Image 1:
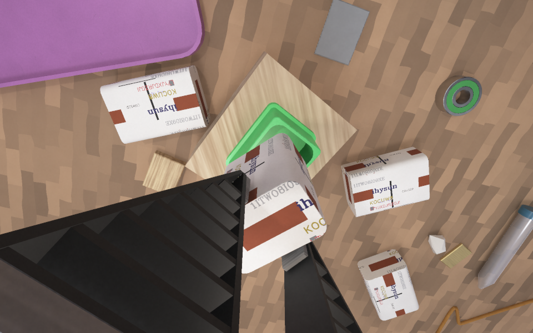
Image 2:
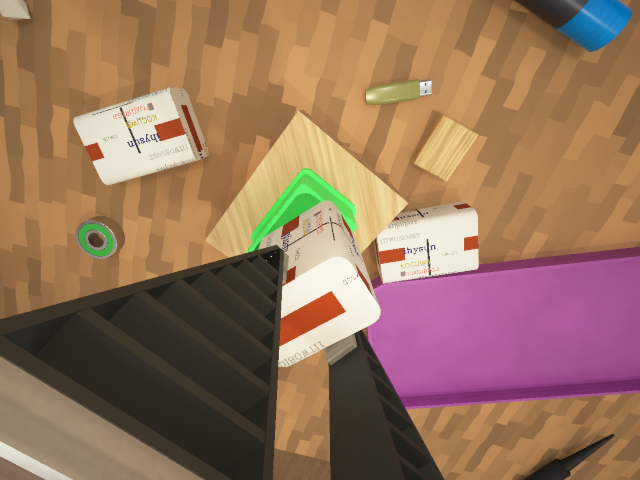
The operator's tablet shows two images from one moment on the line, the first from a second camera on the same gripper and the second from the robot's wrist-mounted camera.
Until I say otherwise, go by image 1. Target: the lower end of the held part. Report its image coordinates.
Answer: (265, 168)
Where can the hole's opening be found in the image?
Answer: (272, 166)
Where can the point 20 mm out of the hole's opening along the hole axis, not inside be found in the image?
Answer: (275, 182)
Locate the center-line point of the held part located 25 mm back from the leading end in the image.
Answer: (265, 188)
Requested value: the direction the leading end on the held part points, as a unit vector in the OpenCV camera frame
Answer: [0.00, -0.40, 0.92]
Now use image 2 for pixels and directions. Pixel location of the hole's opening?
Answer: (299, 242)
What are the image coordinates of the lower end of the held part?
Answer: (307, 242)
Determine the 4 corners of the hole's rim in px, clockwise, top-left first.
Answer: (303, 187), (353, 226), (296, 290), (248, 256)
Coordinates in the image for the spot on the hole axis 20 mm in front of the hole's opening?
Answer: (296, 259)
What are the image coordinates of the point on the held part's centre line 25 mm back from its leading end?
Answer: (307, 266)
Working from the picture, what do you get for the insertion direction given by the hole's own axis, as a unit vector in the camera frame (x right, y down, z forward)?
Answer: [0.04, -0.38, 0.92]
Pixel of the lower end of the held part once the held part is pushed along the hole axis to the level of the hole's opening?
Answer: (307, 241)
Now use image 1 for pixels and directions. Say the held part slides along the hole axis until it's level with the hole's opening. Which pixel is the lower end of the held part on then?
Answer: (265, 167)
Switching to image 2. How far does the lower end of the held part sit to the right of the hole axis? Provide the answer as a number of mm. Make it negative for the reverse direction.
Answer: 4
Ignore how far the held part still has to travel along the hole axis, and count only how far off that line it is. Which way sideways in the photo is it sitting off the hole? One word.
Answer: right
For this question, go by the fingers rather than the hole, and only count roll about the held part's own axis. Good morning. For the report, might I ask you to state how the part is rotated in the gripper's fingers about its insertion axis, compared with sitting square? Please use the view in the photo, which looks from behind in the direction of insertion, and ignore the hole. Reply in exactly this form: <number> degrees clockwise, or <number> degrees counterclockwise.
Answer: 10.7 degrees clockwise
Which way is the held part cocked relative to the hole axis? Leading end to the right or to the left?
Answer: left
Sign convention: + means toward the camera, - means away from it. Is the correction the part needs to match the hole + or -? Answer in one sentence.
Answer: The correction is -.
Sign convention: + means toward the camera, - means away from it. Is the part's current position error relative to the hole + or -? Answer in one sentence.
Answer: The error is +.
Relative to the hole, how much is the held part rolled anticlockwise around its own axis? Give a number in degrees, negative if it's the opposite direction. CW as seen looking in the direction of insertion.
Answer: -19.1
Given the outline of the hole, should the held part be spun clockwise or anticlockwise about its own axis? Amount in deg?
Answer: 19.1 deg anticlockwise
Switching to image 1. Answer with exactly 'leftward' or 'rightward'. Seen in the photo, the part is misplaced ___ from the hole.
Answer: leftward
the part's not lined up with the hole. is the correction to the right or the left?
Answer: to the right
